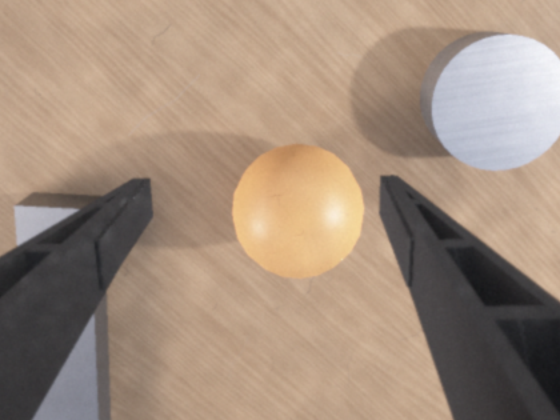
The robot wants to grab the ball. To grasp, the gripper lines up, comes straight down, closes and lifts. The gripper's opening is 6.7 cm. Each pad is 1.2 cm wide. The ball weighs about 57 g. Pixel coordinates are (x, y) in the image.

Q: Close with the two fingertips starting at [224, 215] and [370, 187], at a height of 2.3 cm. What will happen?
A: It's held firmly, and lifts cleanly.
